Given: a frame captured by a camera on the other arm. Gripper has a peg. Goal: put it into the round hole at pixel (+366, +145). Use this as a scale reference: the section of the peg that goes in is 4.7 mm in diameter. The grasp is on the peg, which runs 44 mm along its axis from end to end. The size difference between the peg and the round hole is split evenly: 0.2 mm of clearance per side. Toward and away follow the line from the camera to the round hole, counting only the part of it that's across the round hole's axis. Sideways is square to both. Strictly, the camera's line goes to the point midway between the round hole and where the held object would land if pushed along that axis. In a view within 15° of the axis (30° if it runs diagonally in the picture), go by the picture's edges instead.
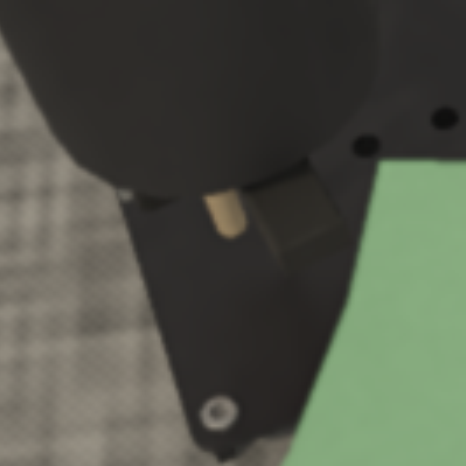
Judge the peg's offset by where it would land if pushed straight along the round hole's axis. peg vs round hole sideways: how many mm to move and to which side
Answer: 25 mm, right
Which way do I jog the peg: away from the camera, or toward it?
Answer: away
